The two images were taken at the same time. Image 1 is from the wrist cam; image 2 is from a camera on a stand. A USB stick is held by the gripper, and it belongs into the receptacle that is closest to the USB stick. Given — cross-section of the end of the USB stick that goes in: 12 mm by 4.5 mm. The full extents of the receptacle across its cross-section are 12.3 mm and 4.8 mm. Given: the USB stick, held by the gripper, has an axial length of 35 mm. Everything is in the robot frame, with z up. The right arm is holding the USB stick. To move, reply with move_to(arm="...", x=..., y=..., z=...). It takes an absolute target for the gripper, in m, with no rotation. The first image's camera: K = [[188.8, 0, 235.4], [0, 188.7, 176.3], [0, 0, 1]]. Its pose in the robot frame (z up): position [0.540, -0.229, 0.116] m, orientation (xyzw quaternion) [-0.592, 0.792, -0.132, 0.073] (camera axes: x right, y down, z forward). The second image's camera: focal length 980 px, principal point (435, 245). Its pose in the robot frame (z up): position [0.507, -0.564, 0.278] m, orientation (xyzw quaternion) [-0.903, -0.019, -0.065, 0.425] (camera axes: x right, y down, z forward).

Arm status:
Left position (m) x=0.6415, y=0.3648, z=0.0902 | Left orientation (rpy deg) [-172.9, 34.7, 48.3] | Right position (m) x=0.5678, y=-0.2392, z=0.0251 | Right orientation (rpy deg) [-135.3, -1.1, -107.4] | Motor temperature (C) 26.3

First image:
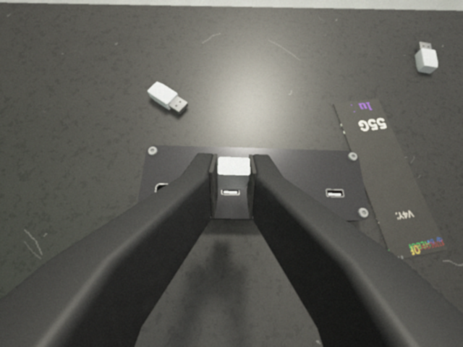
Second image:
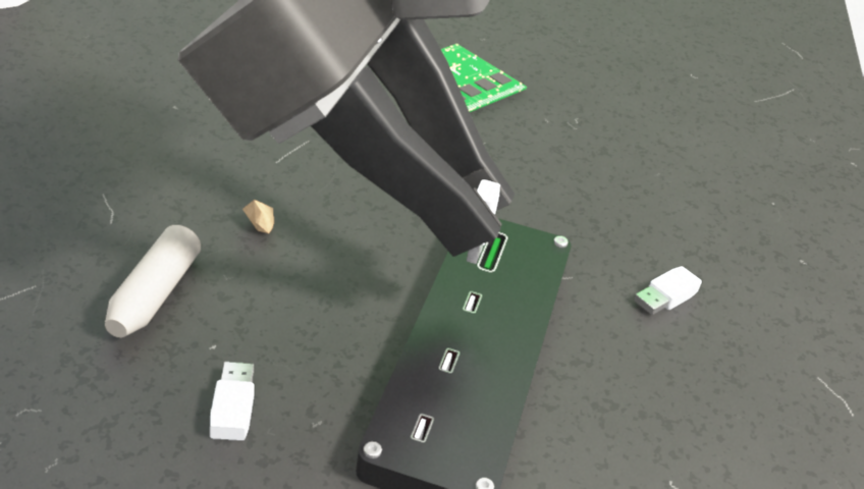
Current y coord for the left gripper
0.3648 m

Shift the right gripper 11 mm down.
move_to(arm="right", x=0.5678, y=-0.2392, z=0.0141)

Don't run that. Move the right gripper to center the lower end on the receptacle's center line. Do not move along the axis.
move_to(arm="right", x=0.5712, y=-0.2403, z=0.0251)
